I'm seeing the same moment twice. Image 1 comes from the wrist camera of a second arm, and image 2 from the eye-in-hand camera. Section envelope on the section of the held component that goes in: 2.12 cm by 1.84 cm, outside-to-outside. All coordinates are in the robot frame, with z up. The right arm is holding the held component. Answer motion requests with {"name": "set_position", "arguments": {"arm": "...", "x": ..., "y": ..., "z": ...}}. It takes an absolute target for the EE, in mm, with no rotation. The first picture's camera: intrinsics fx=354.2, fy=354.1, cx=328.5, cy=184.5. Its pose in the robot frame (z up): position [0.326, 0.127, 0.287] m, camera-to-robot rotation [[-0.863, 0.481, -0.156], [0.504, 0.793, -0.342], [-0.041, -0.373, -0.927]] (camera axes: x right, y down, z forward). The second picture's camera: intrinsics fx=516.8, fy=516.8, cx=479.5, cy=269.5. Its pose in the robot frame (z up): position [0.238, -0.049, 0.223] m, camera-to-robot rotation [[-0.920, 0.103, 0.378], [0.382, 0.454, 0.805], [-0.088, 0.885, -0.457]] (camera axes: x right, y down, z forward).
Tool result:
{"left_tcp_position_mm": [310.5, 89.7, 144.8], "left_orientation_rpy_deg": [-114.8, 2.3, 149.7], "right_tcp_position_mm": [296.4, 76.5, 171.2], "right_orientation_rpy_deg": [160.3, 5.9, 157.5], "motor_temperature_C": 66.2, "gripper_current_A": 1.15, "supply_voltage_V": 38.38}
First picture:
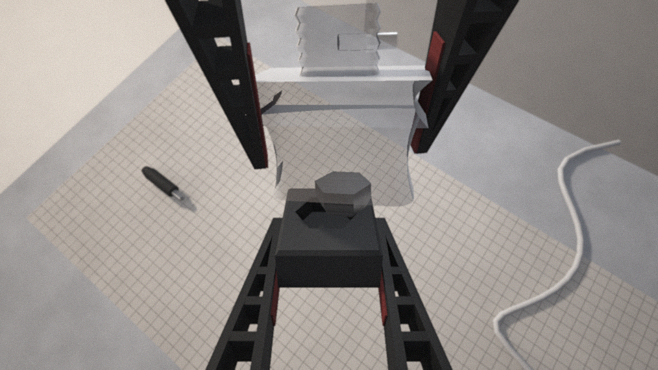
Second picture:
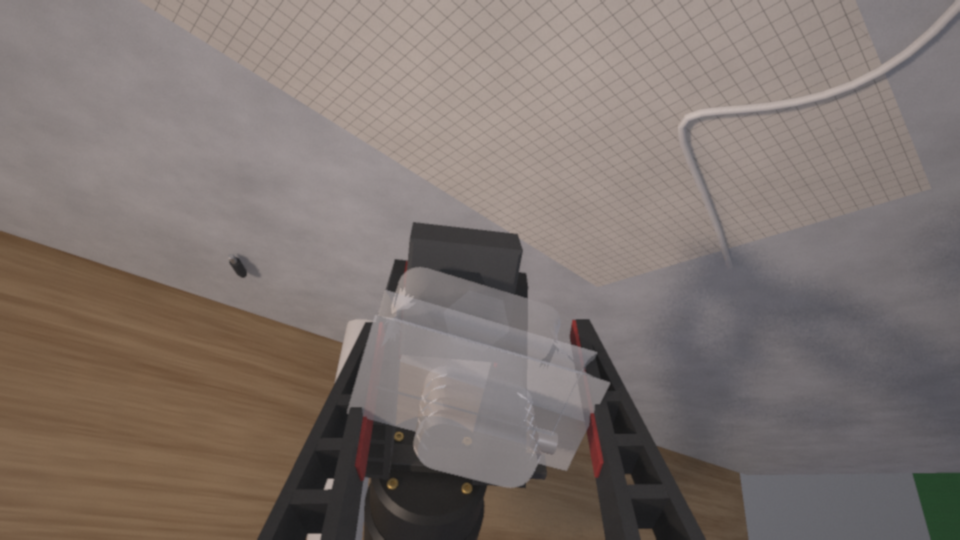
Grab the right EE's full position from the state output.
[296.4, 76.5, 171.2]
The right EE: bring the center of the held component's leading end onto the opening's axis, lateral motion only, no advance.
{"name": "set_position", "arguments": {"arm": "right", "x": 301.8, "y": 73.1, "z": 171.3}}
